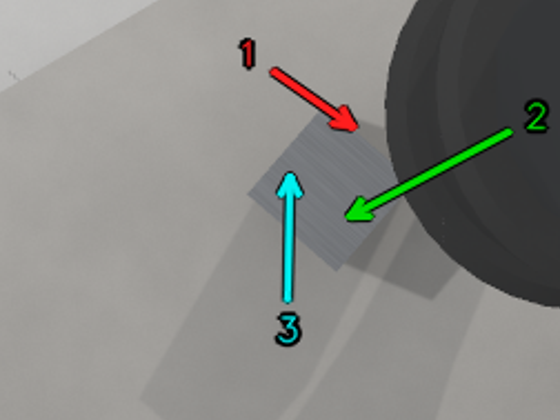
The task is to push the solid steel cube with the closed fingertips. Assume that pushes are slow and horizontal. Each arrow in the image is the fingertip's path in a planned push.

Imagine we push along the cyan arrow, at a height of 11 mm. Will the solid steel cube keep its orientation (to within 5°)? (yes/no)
no
